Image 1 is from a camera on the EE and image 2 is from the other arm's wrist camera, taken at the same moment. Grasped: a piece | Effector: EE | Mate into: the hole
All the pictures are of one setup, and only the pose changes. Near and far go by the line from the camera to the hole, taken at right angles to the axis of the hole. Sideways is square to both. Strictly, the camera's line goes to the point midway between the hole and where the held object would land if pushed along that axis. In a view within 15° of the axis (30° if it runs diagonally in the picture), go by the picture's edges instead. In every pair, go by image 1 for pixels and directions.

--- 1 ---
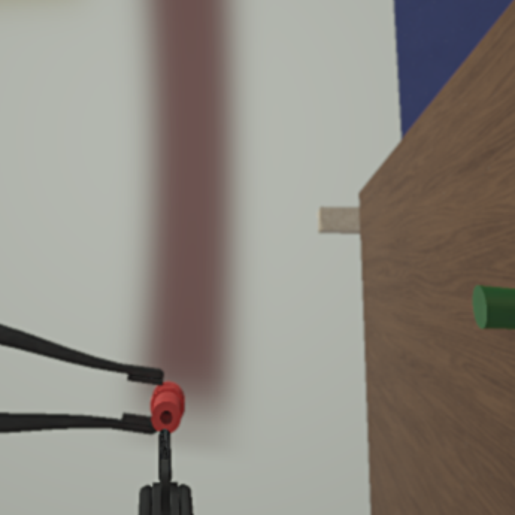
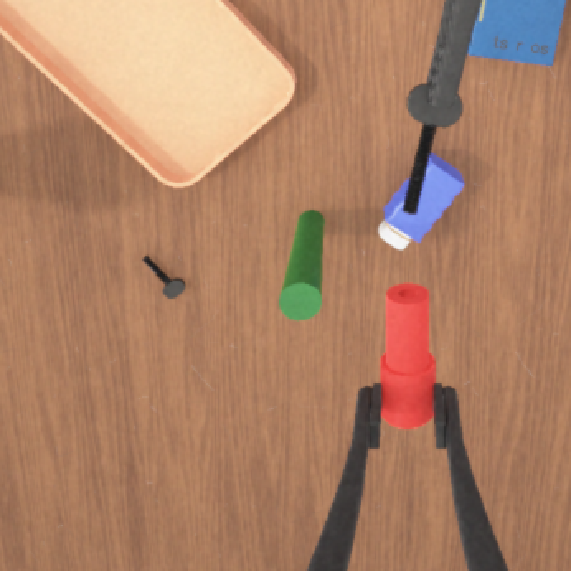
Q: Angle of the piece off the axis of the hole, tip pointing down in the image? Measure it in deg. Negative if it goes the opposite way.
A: -14
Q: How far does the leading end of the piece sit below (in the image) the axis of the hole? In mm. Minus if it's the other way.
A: 0
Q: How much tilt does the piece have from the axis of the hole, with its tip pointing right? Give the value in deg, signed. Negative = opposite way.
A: -2

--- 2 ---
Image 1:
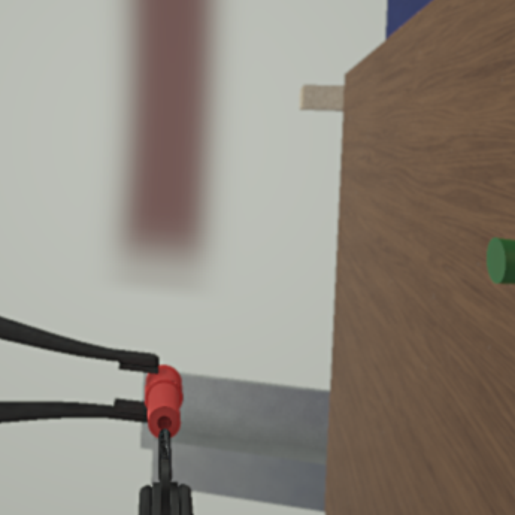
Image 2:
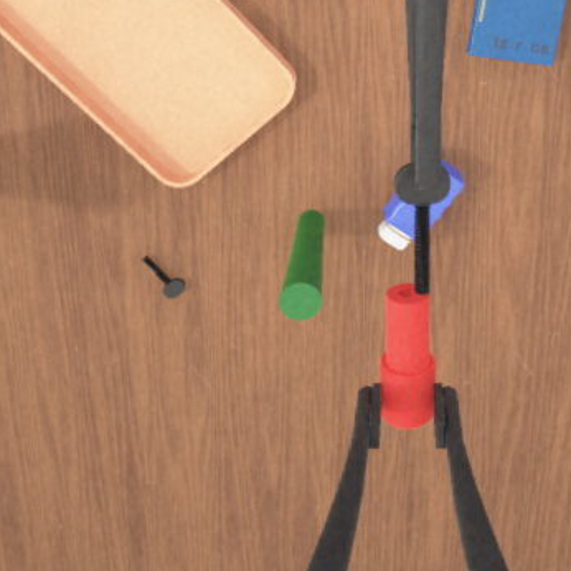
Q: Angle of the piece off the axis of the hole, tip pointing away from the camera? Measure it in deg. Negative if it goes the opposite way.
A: 0
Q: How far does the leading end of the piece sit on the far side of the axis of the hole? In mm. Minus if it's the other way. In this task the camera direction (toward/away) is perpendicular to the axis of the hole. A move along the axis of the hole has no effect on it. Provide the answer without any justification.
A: +4
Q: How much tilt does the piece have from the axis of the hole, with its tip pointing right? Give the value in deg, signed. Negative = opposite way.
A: 0

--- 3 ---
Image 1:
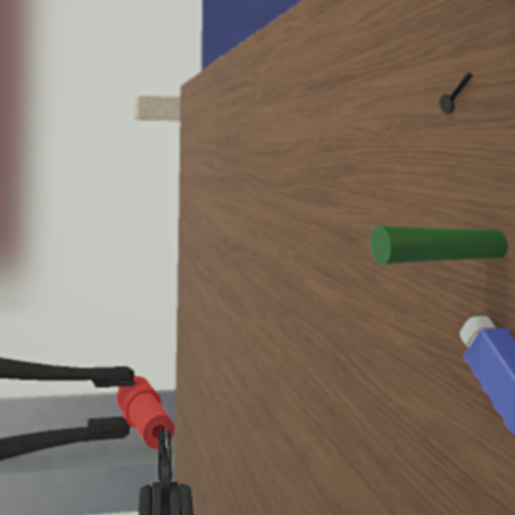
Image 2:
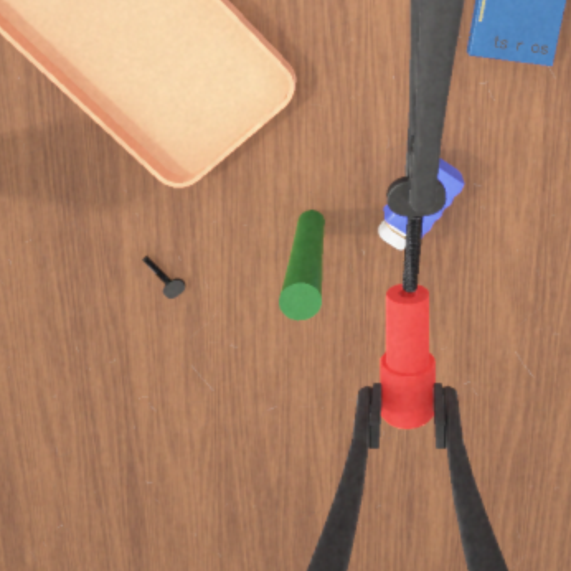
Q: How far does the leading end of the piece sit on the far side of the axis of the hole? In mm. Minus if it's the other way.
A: +1
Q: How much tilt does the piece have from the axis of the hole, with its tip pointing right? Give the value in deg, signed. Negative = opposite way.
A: +16

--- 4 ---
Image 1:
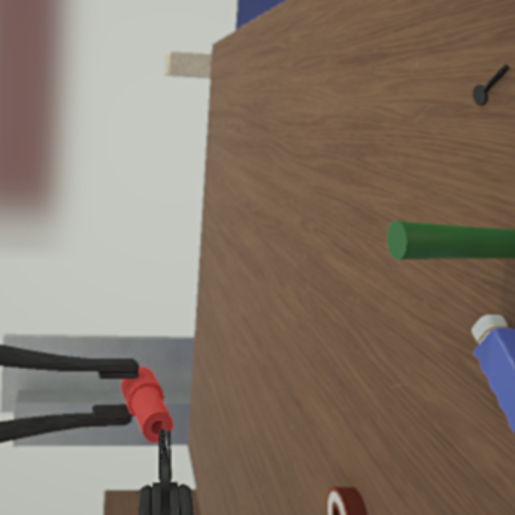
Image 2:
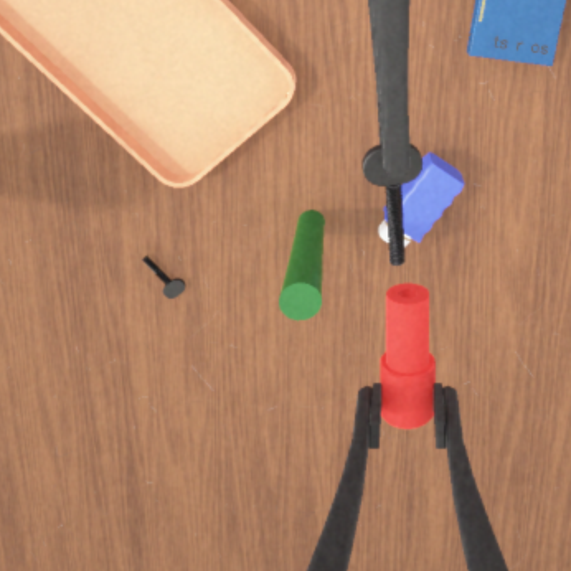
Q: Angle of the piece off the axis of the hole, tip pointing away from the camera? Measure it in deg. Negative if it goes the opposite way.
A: +10
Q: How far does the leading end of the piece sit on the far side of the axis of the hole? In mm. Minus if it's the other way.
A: -2
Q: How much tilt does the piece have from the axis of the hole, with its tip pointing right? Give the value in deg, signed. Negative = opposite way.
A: +12

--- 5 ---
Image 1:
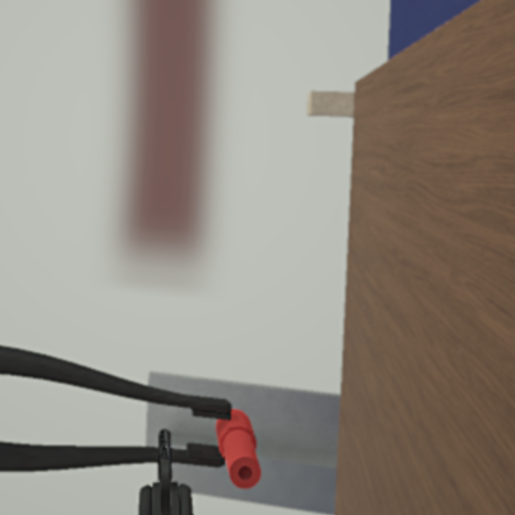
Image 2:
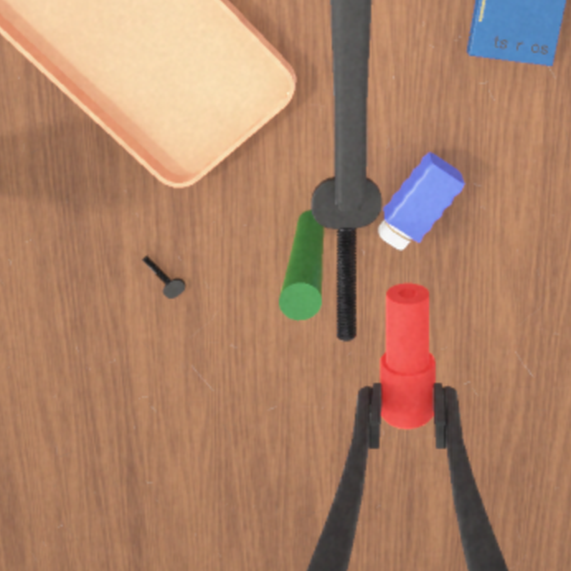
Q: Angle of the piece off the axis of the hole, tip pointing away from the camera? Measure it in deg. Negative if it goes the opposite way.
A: 0
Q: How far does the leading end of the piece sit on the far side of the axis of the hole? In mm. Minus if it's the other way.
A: -19
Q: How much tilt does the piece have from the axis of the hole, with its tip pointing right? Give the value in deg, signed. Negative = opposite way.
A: 0
